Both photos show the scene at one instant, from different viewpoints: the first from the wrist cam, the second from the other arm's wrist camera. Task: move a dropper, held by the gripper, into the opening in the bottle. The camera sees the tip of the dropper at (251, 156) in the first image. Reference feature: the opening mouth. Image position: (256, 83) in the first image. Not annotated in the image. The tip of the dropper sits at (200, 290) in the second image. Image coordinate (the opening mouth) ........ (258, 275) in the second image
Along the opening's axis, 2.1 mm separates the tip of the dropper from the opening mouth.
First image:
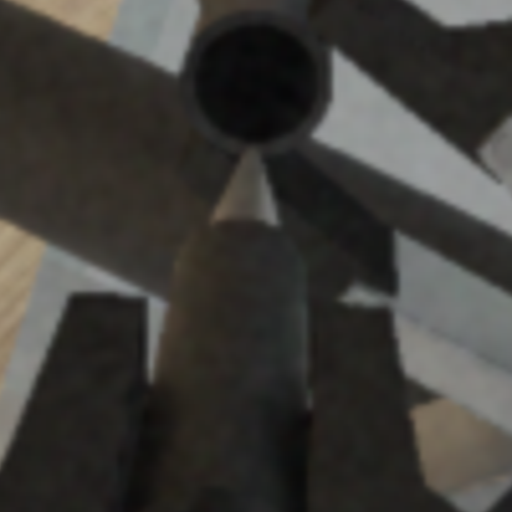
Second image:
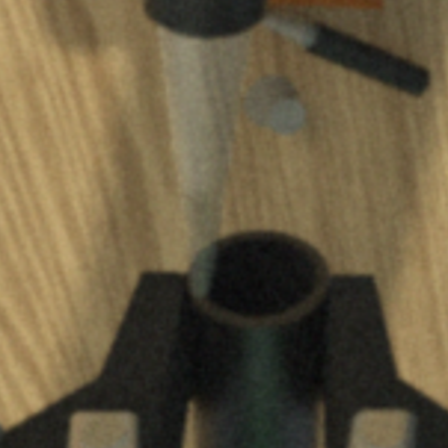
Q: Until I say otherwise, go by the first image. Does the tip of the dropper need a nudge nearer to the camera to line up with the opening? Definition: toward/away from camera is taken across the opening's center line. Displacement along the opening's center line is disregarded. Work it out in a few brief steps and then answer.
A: The first image: tip at (251, 156), opening at (256, 83)
The second image: tip at (200, 290), opening at (258, 275)
Let g be the gap along the axis, d the offset away from the first image's camera, and s the offset to the right in the first image
s ≈ 0.7 mm
In the first image it looks 8.9 mm out along the axis: 0.3 g + 0.96 d - 0.01 s = 8.9
In the second image it looks -1.8 mm out along the axis: 0.74 g - 0.33 d - 0.59 s = -1.8
Solving: g = 2.0 mm, d = 8.7 mm
Answer: Yes
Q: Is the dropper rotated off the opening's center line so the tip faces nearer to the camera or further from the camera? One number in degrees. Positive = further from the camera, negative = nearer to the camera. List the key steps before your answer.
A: Tip at (251, 156)
50 mm back along its center line: (235, 320)
If it were straight, that would be at (226, 339)
The difference has a component of 20.0 px nearer to the camera
At about 10.0 px/mm, that's 20.0 / 10.0 = 2.0 mm
Its rear end leans asin(2.0 / 50) = 2° that way, so its tip points further from the camera
Answer: 2
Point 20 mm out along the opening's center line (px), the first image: (248, 136)
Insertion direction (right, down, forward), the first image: [-0.05, -0.24, 0.97]
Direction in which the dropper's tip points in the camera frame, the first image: [-0.07, -0.20, 0.98]
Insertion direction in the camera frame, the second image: [-0.07, 0.86, 0.51]
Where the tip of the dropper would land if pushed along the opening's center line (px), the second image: (201, 302)
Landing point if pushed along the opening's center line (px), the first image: (252, 151)
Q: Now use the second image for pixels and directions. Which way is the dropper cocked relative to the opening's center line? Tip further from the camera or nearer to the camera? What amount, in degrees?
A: 0°
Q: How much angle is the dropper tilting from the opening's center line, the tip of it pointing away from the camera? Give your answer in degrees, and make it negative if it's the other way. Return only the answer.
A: 0
